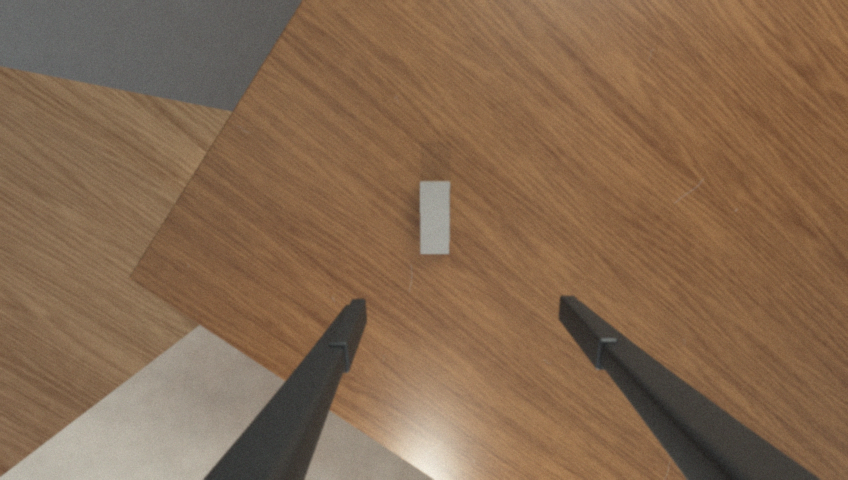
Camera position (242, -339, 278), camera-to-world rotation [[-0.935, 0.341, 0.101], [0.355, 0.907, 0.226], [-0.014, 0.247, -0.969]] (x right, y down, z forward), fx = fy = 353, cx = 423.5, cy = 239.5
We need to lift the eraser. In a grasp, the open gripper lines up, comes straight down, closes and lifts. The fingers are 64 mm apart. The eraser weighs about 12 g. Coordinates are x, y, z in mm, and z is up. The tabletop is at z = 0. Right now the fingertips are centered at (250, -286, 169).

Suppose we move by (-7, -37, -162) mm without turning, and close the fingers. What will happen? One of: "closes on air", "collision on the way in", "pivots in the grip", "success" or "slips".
closes on air
